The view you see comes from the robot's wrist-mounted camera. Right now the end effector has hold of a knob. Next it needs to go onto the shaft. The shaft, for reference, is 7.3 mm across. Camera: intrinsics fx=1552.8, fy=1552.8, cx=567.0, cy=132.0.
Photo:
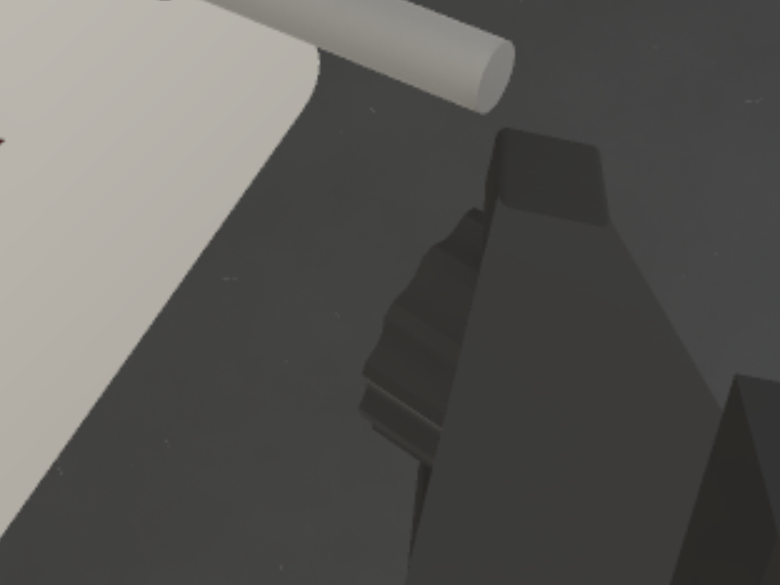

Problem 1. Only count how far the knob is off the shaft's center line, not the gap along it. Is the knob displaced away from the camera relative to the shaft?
Yes
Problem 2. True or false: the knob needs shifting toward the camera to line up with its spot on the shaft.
True
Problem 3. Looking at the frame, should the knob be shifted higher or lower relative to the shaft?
Higher
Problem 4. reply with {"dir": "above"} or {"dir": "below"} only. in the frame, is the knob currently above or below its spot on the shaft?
{"dir": "below"}
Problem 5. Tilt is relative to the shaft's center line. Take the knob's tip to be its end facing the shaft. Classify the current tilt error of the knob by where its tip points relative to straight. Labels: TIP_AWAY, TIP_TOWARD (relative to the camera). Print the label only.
TIP_AWAY
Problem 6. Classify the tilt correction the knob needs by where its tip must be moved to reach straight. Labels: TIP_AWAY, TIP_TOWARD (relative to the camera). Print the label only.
TIP_TOWARD
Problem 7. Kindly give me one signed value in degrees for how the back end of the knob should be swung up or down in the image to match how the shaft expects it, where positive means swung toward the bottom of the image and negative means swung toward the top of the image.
-7°
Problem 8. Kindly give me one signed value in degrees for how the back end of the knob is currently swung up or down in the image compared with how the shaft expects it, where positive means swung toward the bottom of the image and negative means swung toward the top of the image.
+7°
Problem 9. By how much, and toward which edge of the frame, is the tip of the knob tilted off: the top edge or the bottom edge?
7° toward the top edge
